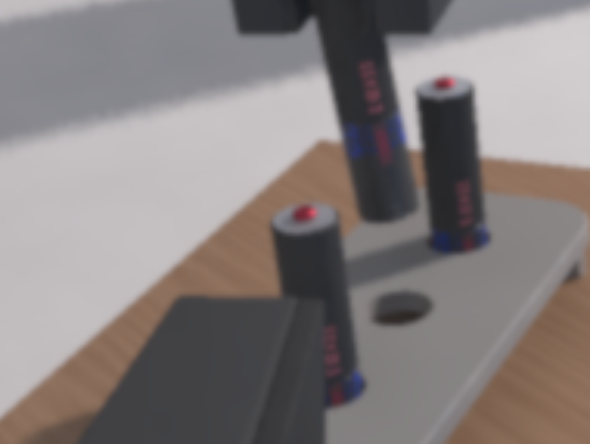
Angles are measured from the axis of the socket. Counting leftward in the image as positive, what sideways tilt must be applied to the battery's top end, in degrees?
-5°
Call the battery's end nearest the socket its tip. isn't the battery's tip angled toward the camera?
yes
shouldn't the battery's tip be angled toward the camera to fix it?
no
